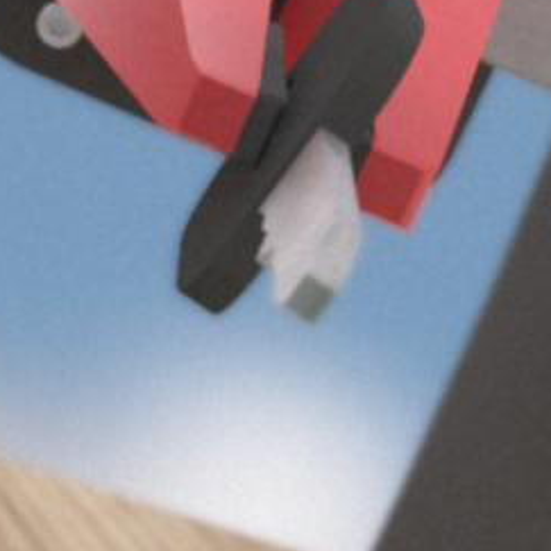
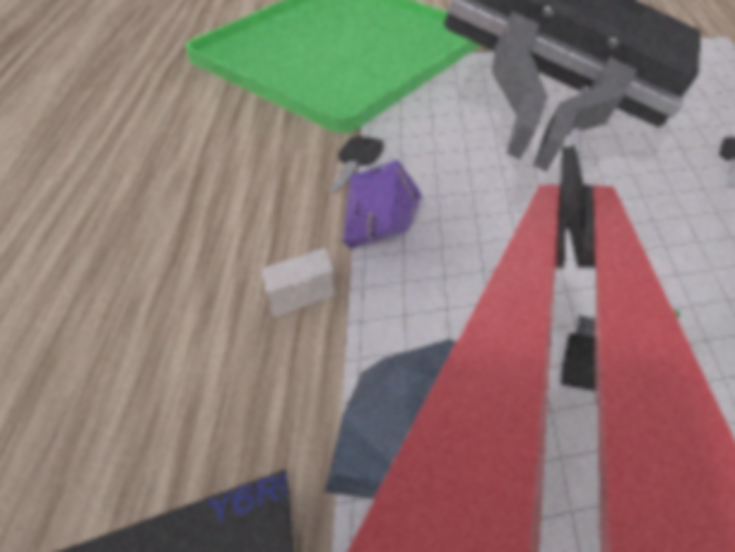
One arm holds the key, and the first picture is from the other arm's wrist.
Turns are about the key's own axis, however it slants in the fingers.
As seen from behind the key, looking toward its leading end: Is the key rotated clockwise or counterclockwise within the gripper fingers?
counterclockwise

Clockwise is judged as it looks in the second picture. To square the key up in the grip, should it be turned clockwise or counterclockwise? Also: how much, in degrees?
clockwise, 12°

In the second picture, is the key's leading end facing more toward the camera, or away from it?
away

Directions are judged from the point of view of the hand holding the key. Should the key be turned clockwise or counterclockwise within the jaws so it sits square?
clockwise
